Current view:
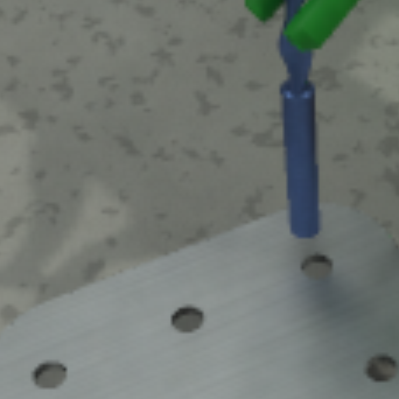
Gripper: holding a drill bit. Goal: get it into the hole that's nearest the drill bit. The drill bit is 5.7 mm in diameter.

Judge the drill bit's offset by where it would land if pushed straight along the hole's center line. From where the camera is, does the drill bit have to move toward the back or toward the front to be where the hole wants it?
front
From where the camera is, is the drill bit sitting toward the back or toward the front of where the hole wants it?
back
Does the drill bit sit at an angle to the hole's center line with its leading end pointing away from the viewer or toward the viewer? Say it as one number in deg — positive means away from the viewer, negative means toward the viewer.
-4.6
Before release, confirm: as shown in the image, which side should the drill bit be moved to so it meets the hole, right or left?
Right
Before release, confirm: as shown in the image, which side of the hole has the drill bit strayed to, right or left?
Left
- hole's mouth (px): [317, 266]
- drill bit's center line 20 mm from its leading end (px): [300, 147]
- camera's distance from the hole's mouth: 23.9 cm
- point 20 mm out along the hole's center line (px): [309, 194]
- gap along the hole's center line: 4.2 mm
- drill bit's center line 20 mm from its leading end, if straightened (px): [296, 154]
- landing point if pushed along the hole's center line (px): [306, 244]
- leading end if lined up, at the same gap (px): [315, 252]
